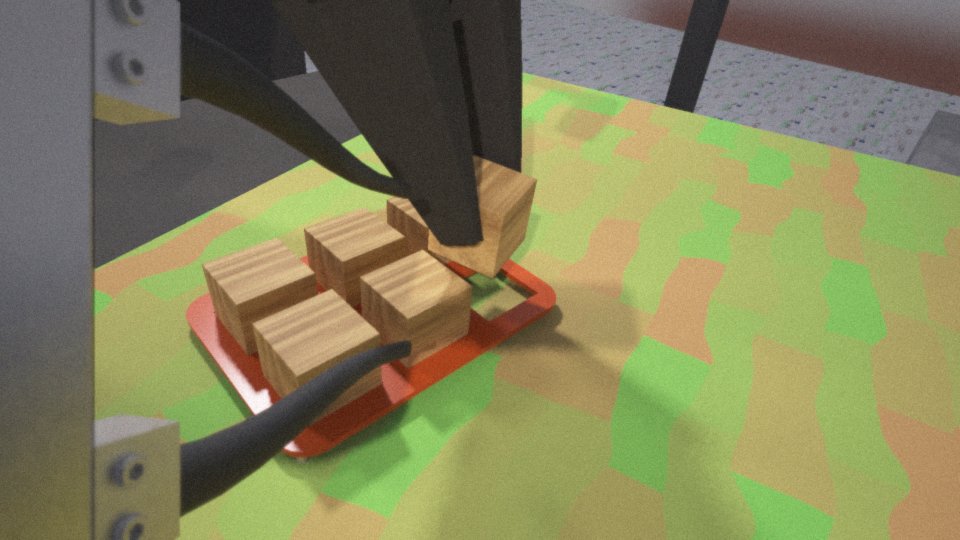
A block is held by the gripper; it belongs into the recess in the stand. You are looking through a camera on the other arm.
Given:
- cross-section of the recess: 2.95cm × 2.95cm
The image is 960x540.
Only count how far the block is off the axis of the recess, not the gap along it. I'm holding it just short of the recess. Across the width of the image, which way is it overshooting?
To the left.

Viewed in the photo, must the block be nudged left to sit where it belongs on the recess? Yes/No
No

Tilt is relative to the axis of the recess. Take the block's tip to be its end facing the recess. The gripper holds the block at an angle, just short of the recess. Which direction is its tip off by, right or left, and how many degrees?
Left, 2 degrees

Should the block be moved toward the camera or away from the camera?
away from the camera

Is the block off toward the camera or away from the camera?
toward the camera

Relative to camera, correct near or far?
Far

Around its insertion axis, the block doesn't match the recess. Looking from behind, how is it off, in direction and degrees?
Counter-clockwise by 19°

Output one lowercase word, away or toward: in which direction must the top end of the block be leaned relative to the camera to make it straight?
away

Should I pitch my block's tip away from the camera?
No.

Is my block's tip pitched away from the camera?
Yes.
